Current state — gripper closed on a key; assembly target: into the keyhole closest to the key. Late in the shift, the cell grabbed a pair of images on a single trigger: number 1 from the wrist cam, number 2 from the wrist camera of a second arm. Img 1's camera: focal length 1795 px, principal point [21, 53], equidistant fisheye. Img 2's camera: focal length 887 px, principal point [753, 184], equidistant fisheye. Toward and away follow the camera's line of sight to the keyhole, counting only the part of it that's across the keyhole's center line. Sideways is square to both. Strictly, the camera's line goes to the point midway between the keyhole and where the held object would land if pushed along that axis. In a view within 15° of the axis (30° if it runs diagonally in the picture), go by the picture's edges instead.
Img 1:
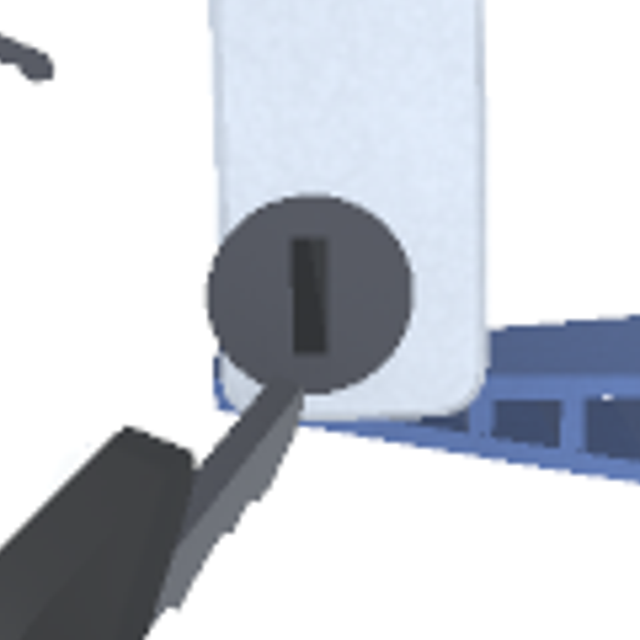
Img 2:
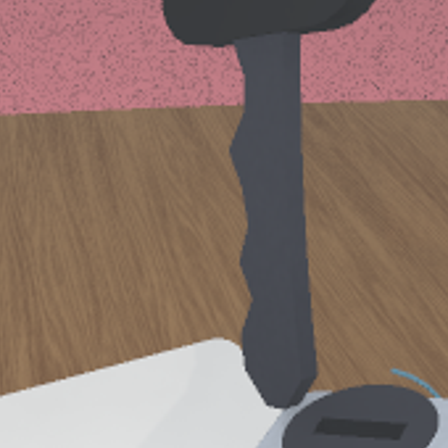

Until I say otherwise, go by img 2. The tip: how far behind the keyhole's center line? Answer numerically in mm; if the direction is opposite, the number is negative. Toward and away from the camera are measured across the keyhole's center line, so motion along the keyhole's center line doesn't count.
+5.8
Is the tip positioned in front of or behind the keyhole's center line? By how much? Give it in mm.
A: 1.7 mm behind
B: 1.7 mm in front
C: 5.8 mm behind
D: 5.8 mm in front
C
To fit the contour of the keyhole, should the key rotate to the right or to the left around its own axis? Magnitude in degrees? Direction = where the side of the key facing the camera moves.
18° right
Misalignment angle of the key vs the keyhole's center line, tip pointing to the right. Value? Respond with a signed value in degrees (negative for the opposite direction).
-8
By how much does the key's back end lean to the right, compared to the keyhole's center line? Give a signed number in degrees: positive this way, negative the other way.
+8
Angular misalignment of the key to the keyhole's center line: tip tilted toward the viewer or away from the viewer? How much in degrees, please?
15° toward
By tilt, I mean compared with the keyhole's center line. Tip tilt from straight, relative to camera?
15° toward the camera.
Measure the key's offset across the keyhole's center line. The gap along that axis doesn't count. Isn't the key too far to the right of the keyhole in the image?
No
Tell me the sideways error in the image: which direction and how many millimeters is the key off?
Left, 6.0 mm
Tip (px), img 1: [285, 415]
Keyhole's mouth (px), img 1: [310, 296]
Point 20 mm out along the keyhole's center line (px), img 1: [324, 396]
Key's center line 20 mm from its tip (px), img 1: [190, 538]
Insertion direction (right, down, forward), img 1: [0.11, -0.14, 0.98]
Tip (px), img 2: [283, 405]
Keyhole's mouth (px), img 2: [359, 428]
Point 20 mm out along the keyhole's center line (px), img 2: [311, 204]
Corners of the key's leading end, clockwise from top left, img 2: [266, 406], [283, 400], [300, 403], [284, 409]
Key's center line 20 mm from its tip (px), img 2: [263, 174]
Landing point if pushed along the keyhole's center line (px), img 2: [285, 410]
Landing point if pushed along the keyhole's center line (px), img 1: [285, 413]
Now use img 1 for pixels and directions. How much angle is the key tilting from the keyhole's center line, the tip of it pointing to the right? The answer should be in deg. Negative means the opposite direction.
+17
